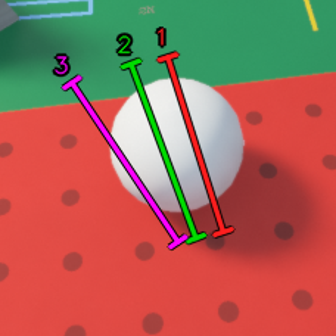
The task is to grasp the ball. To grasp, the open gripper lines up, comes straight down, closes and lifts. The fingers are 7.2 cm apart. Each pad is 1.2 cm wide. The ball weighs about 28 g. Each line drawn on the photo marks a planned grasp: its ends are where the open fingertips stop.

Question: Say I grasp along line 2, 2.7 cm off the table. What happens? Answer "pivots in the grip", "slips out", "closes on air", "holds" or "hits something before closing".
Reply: holds
